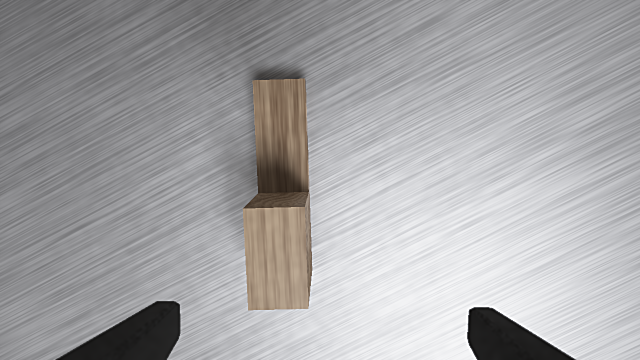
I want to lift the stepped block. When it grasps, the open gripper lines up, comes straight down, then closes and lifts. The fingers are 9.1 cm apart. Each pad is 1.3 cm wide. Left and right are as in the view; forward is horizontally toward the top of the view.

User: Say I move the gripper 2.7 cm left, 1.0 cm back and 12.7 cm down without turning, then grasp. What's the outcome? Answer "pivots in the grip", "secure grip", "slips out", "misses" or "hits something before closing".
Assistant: secure grip
